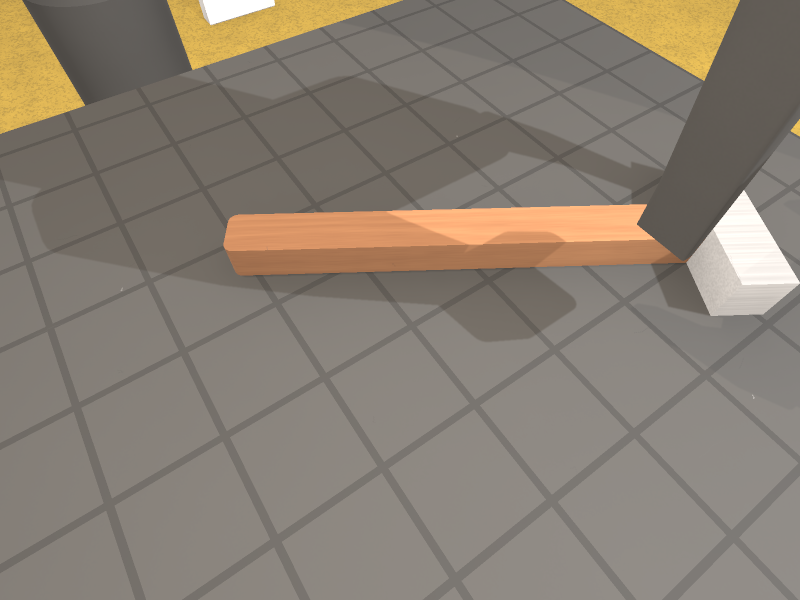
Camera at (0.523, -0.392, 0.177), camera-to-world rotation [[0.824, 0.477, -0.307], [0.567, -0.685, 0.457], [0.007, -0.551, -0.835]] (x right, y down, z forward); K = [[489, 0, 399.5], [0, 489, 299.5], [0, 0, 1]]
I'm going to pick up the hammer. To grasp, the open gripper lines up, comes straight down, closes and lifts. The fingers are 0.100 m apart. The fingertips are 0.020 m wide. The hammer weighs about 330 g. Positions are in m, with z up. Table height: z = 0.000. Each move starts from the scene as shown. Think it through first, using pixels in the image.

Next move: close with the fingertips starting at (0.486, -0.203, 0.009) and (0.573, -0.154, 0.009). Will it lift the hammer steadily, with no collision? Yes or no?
Open fingertips: (553, 187) and (765, 202)
Their height above the table: 0.009 m
Way in: clear.
The fingers overlap it by 0.014 m from their tips.
Width at the pads: 0.021 m
Once gripped, the pads press on it about 10° from head-on.
Weight: about 330 g
Center of mass: (684, 234), 0.029 m horizontally from the middle of where it's gripped
The pads can hold that.
Answer: Yes

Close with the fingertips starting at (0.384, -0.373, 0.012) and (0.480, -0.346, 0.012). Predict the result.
Open fingertips: (128, 332) and (370, 412)
Their height above the table: 0.012 m
Way in: clear.
Between the pads: nothing. They close 0.035 m to the side of it.
Answer: The fingers miss it, and close on air.

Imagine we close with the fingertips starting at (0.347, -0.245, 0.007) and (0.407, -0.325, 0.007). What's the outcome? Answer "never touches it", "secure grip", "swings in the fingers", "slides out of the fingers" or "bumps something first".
Open fingertips: (284, 132) and (263, 283)
Their height above the table: 0.007 m
Way in: clear.
The fingers overlap it by 0.011 m from their tips.
Width at the pads: 0.023 m
Once gripped, the pads press on it about 5° from head-on.
Weight: about 330 g
Center of mass: (684, 234), 0.187 m horizontally from the middle of where it's gripped
That's more twist than the pads can resist.
Answer: swings in the fingers
